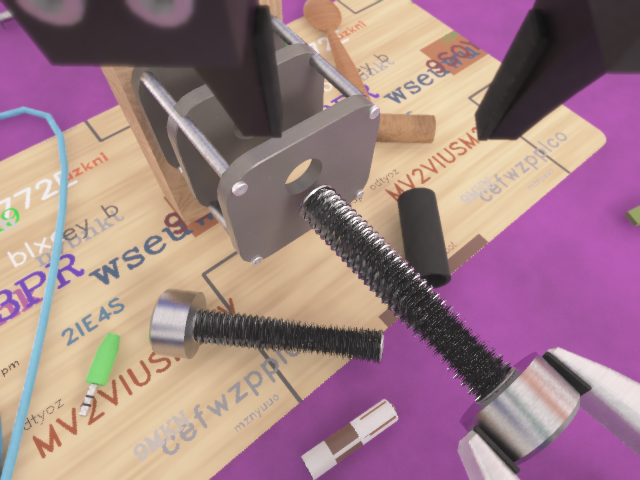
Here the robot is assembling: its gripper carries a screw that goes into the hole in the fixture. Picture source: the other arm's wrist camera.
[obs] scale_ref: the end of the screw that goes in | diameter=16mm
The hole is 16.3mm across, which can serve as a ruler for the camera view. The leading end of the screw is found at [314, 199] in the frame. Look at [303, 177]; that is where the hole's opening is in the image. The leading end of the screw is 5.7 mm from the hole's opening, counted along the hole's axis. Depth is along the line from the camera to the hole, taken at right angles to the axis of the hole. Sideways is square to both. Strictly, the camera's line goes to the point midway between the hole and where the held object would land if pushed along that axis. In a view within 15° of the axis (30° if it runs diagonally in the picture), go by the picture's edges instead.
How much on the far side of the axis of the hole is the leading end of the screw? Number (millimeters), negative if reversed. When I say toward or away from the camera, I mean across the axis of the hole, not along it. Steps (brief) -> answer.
Tip at [314, 199], hole at [303, 177]
Gap along the axis ≈ 5.7 mm
Pushed straight in, it lands at [304, 189]
Its miss has a component of 9.6 px farther from the camera
Scale that way ≈ 1.37 px/mm
Offset = 9.6 / 1.37 = 7.0 mm
=> 7.0
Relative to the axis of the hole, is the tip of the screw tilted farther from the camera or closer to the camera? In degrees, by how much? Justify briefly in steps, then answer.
If it were straight, the screw would be seen about 63° from end-on
It's seen about 64° from end-on
Its back end leans 64 - 63 = 1° farther from the camera, so its tip points closer to the camera
=> closer, 1°
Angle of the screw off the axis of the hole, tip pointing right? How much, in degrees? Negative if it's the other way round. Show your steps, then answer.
Tip at [314, 199]
50 mm back along its center line: [412, 300]
If it were straight, that would be at [408, 303]
The difference has a component of 4.5 px right
At about 3.13 px/mm, that's 4.5 / 3.13 = 1.4 mm
Its back end leans asin(1.4 / 50) = 2° that way, so its tip points left
=> -2
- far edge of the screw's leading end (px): [319, 205]
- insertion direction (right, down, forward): [-0.61, -0.70, 0.36]
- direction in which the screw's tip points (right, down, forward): [-0.64, -0.68, 0.35]
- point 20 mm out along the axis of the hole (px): [339, 215]
